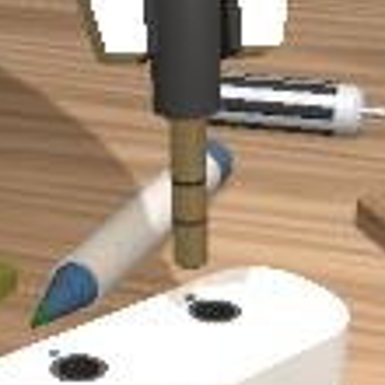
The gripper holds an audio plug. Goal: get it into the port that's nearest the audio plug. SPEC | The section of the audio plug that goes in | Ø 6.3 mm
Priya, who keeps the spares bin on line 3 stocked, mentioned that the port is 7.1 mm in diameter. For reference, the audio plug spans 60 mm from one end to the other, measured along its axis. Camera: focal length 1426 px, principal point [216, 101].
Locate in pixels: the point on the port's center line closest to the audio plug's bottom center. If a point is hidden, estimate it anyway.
[216, 266]
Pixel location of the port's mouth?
[214, 311]
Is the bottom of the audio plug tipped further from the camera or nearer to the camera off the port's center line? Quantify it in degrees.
Further, 2 degrees
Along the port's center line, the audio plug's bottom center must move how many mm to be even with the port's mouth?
8.8 mm
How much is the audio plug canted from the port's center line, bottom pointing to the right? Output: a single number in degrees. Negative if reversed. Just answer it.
3
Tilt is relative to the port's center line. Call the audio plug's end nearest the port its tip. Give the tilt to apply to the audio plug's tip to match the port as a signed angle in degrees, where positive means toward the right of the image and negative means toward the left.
-3°
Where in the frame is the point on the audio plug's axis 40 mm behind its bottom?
[185, 52]
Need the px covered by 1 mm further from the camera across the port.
2.6
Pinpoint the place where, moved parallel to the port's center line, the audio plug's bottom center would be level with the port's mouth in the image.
[189, 308]
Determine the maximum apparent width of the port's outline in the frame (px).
39 px
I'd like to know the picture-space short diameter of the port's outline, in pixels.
18 px
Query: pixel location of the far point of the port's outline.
[214, 302]
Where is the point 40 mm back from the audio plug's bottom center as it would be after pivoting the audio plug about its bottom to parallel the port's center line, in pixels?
[197, 49]
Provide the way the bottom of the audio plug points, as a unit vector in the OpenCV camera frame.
[0.02, 0.93, 0.36]
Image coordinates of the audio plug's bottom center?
[191, 264]
